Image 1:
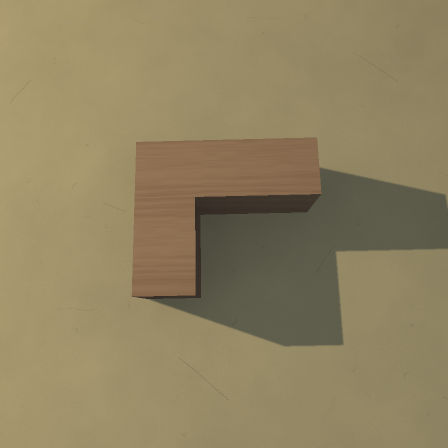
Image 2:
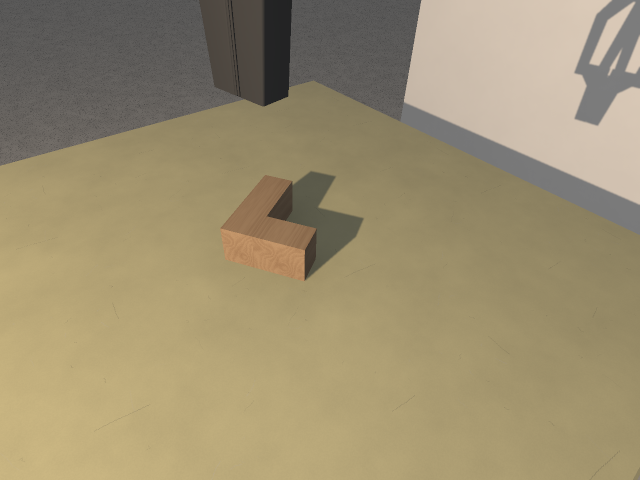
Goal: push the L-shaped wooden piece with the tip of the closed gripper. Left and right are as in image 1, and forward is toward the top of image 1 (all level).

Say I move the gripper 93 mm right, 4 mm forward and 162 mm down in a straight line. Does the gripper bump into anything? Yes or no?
No
